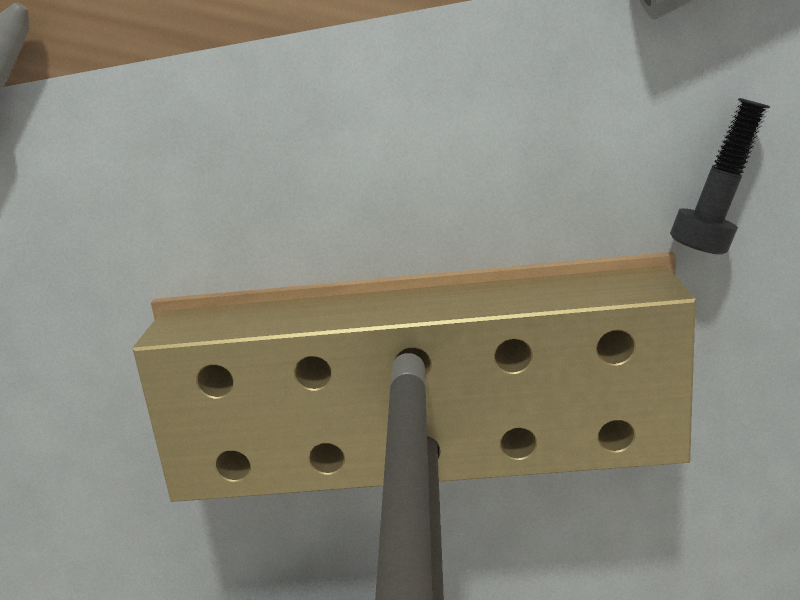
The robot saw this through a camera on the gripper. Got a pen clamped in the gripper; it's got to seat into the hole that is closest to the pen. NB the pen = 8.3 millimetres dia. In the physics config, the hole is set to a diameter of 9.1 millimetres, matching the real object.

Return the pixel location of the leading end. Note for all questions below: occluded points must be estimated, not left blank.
(408, 367)

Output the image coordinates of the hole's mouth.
(412, 364)

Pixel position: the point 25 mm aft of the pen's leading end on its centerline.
(407, 411)

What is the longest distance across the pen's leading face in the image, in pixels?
25 px

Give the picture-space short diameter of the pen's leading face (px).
23 px

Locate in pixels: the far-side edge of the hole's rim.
(412, 381)

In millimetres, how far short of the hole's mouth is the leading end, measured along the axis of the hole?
2 mm

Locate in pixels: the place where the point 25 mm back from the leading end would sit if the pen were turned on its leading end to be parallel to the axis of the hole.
(406, 417)

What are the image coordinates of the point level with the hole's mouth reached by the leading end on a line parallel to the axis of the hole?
(408, 363)

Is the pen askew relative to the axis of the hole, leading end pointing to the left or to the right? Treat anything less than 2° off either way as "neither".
neither

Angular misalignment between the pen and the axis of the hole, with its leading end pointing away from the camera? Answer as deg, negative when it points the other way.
3

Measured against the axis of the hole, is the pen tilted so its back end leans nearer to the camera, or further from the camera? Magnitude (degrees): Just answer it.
Nearer, 3°

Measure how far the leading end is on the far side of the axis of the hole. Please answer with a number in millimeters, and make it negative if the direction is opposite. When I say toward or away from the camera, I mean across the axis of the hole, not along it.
0
